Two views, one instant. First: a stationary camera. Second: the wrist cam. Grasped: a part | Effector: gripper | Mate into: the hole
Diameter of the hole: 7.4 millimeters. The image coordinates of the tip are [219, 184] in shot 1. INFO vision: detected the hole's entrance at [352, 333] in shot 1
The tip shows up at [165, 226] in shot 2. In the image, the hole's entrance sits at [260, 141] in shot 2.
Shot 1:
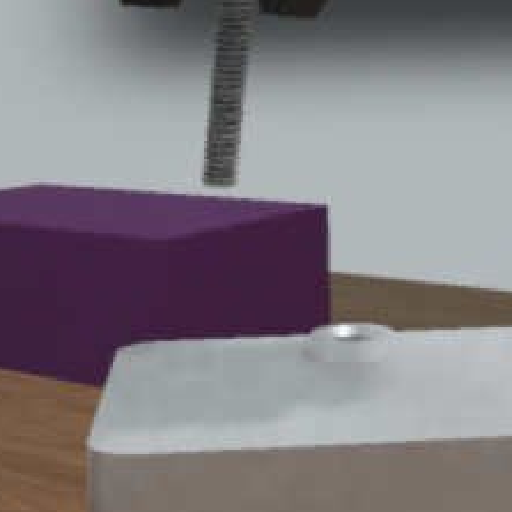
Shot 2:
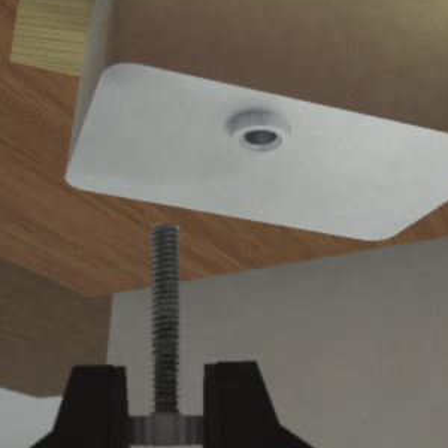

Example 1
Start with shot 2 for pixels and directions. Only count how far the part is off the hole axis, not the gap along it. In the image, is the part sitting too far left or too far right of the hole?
Left

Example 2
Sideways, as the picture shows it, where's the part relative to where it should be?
Too far left

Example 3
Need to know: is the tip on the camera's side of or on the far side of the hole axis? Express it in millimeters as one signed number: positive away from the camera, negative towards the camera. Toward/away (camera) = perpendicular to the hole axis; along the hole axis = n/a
-7

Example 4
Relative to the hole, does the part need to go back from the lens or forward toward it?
Back from the lens, 7 mm.

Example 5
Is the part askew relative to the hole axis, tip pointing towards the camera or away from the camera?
towards

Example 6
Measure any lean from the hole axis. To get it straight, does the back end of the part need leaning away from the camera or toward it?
Toward the camera

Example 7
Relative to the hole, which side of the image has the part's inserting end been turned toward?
Left

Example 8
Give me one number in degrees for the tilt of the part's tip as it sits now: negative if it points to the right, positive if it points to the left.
+3.0°
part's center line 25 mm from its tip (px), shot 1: [232, 30]
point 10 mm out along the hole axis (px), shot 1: [351, 271]
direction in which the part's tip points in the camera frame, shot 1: [-0.10, 0.98, 0.17]
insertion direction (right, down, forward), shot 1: [0.02, 1.00, 0.04]
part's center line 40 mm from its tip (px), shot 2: [166, 442]
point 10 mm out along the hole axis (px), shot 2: [260, 180]
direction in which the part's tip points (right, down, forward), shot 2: [-0.01, -0.94, 0.34]
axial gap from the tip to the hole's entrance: 25 mm
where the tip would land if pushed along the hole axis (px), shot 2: [171, 122]
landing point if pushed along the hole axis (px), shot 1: [222, 337]

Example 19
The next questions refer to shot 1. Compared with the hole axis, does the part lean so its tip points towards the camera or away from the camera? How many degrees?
away, 8.2°

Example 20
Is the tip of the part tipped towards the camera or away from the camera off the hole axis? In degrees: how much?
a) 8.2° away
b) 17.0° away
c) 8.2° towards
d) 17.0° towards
a
